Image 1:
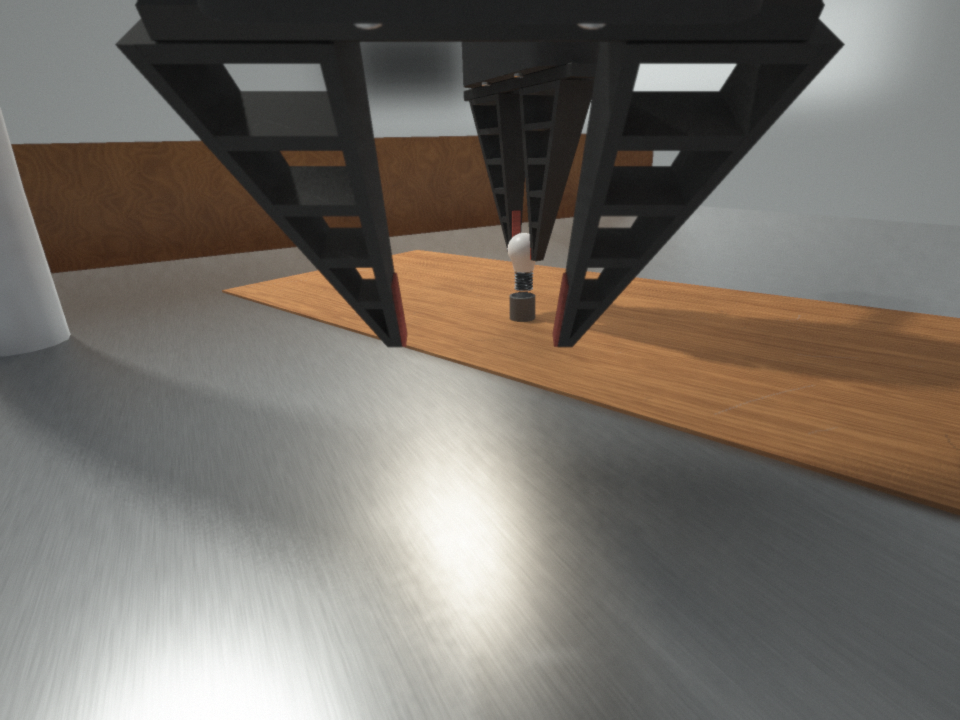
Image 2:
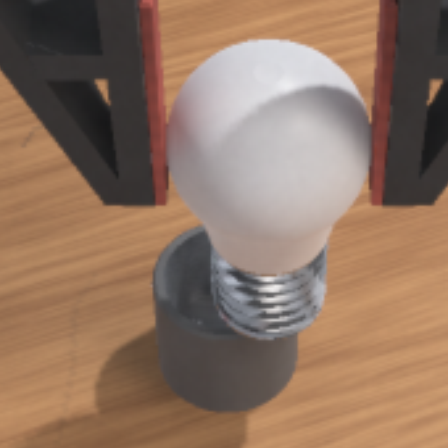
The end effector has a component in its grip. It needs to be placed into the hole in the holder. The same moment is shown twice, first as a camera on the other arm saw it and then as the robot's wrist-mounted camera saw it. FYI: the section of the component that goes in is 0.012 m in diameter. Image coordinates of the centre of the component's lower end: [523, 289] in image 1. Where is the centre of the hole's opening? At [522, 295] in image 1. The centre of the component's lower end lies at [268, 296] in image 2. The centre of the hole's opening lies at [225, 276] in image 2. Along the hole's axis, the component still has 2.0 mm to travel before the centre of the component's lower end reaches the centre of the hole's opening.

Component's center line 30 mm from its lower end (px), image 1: [523, 240]
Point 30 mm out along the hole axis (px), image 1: [522, 245]
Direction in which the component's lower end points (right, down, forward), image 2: [0.00, 0.61, 0.80]
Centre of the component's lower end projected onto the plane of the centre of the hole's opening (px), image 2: [268, 307]
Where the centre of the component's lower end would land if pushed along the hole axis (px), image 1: [523, 292]
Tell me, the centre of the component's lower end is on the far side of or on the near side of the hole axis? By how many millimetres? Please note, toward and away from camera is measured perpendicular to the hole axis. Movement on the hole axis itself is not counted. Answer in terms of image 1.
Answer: Far side, 6.0 mm
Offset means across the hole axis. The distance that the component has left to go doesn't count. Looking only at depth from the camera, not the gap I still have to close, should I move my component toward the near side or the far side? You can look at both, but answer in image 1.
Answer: Toward the near side.
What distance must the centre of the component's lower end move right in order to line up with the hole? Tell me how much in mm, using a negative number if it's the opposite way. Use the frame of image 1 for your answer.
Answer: -0.9
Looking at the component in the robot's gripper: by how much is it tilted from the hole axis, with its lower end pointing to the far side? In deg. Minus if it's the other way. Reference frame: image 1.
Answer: 0.1
